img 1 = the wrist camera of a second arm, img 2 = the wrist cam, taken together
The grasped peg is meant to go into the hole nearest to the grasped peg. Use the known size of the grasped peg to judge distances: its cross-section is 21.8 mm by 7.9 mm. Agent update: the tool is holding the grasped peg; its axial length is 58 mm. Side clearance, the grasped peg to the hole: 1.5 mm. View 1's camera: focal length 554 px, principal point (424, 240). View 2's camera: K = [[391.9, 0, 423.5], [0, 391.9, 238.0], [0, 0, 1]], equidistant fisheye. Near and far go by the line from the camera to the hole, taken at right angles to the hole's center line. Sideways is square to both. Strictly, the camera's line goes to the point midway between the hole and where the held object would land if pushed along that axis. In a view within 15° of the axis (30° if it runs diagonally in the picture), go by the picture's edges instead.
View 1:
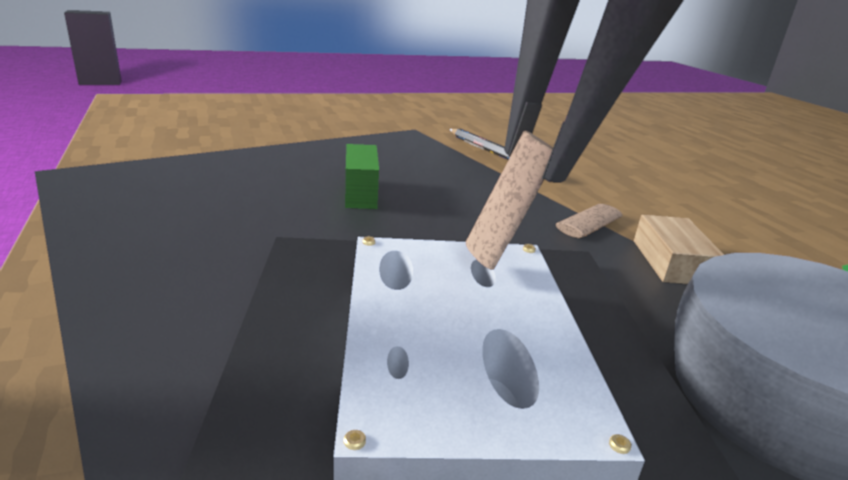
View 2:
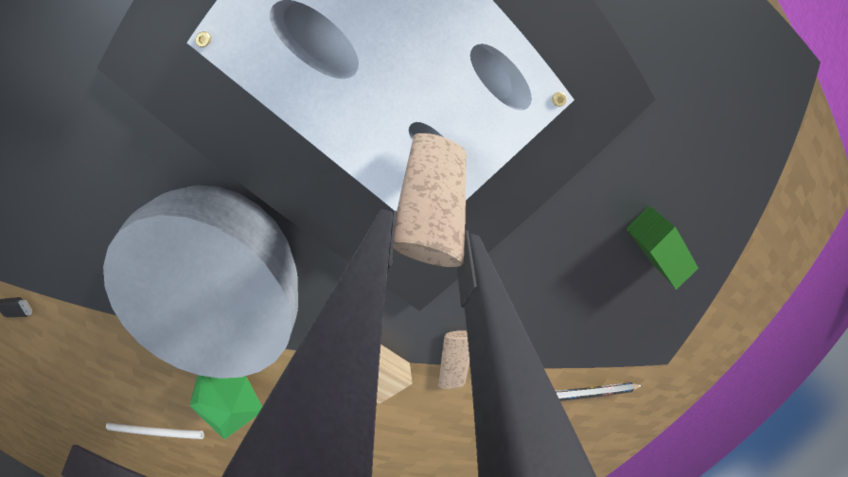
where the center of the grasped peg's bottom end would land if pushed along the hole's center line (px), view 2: (436, 138)

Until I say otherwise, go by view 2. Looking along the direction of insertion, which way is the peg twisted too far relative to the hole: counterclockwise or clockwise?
counterclockwise

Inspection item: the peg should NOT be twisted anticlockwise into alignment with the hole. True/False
True

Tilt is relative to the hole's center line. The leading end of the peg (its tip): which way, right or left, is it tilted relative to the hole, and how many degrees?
Right, 17.9°

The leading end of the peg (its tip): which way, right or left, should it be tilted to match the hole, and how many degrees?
Left, 17.9°
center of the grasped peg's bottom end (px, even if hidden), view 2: (440, 144)
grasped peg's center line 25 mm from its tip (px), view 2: (435, 183)
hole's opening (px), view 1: (483, 272)
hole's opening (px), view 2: (432, 144)
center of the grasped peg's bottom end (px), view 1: (479, 256)
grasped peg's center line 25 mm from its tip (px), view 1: (504, 209)

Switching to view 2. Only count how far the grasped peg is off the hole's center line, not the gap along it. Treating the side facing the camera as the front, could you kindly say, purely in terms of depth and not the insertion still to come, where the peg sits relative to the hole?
In front of it

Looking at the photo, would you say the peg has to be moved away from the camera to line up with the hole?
Yes

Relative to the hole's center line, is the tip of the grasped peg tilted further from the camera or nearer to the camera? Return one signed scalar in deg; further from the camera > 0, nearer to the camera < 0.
-7.7

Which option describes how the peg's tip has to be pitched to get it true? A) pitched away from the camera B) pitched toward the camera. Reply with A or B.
A
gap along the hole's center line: 8 mm
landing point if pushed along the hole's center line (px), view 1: (476, 273)
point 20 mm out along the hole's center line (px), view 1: (488, 233)
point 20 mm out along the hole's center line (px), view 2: (440, 160)
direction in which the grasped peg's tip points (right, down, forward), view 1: [-0.41, 0.83, 0.38]

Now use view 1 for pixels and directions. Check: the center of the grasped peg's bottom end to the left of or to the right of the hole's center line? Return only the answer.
left

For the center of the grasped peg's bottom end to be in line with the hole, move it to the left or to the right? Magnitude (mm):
3 mm right

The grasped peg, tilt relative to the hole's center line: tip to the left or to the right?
left

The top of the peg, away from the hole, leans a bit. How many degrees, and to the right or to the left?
18.5° to the right

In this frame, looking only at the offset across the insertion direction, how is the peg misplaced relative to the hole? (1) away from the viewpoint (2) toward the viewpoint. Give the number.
2

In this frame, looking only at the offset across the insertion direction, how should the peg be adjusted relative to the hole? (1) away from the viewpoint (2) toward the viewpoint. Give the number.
1
